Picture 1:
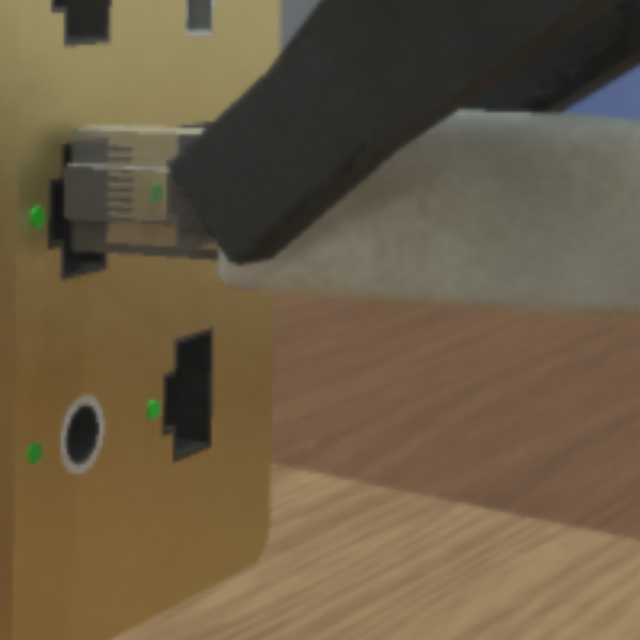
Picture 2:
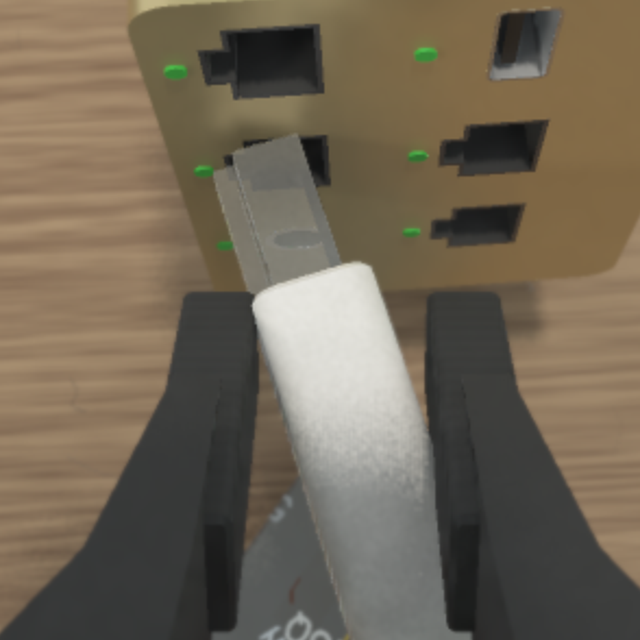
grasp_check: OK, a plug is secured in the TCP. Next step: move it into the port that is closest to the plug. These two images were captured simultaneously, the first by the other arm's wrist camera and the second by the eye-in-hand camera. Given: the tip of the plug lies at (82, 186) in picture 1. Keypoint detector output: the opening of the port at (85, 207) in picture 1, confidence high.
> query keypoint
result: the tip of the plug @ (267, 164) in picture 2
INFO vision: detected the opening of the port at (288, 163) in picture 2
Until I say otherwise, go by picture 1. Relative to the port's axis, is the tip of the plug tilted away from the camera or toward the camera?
Toward
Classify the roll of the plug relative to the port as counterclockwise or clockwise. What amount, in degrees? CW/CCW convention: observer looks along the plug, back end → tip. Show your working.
Across its tip, its midline runs from (81, 245) to (82, 126)
Matched to the port, that would run from (82, 245) to (82, 126)
So it's rolled about 1° clockwise
=> Clockwise, 1°
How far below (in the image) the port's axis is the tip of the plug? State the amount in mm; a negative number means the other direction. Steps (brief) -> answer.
Tip at (82, 186), port at (85, 207)
Gap along the axis ≈ 1.0 mm
Pushed straight in, it lands at (74, 185)
Its miss has a component of 20.7 px up in the image
Scale that way ≈ 10.24 px/mm
Offset = 20.7 / 10.24 = 2.0 mm
=> -2.0
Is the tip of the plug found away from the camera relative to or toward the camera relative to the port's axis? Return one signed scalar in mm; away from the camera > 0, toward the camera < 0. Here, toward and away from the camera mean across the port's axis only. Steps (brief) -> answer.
Picture 1: tip at (82, 186), port at (85, 207)
Picture 2: tip at (267, 164), port at (288, 163)
Let g be the gap along the axis, d the offset away from picture 1's camera, and s the offset downward in picture 1
s ≈ -2.0 mm
In picture 1 it looks -0.5 mm out along the axis: 0.84 g + 0.54 d = -0.5
In picture 2 it looks -2.1 mm across the axis (right is positive): 0.99 d - 0.13 s = -2.1
Solving: g = 0.9 mm, d = -2.4 mm
=> -2.4
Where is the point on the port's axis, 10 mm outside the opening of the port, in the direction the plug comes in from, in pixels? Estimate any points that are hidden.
(174, 217)
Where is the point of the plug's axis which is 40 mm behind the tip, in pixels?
(513, 210)
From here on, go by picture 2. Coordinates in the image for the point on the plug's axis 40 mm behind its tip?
(395, 557)
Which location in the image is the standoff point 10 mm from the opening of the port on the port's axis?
(293, 256)
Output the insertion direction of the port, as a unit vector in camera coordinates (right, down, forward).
[-0.07, -0.91, 0.40]
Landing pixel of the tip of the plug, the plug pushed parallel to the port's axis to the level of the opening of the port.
(266, 156)
